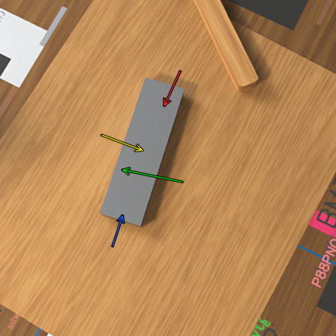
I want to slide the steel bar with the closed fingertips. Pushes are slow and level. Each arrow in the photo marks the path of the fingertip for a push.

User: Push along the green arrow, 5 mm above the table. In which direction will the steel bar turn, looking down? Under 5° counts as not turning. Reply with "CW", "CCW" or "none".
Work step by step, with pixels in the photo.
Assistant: The push goes from [182, 181] to [122, 169].
In the photo, it goes mostly left.
The center of mass is at [143, 151].
The push's line passes below the center of mass.
Pushing left, below the center of mass, turns it clockwise.
Answer: CW
